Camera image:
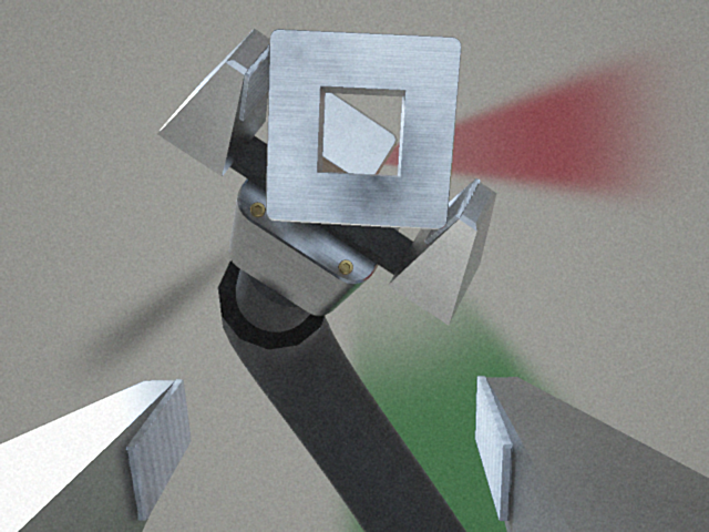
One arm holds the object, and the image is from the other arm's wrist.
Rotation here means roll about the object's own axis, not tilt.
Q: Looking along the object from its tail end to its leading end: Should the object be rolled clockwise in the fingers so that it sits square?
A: no
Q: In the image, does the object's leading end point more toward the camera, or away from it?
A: toward
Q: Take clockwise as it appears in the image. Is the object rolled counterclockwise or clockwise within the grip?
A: counterclockwise
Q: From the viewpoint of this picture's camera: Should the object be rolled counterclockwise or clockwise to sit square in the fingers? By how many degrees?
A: 30° clockwise
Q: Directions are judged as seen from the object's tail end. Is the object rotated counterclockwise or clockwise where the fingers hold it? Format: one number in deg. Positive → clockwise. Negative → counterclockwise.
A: 30
